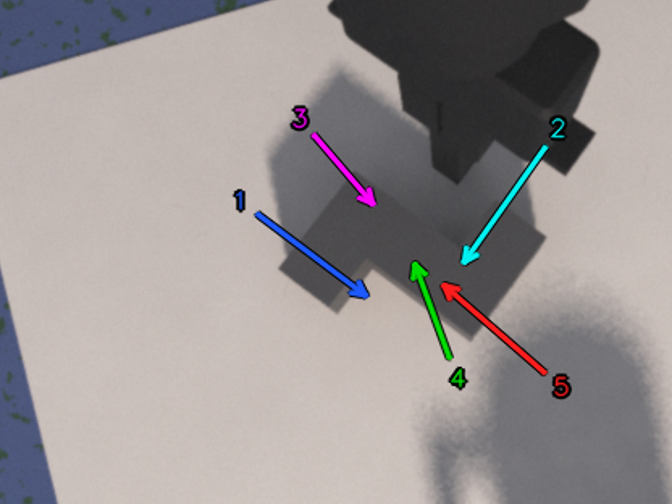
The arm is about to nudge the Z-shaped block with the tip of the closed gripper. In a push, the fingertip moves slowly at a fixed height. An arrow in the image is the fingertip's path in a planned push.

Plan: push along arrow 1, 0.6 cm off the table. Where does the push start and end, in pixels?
From [257, 214] to [365, 295]

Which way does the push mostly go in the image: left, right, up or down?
right

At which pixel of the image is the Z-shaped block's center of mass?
[414, 258]

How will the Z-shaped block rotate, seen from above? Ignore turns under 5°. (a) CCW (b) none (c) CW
a
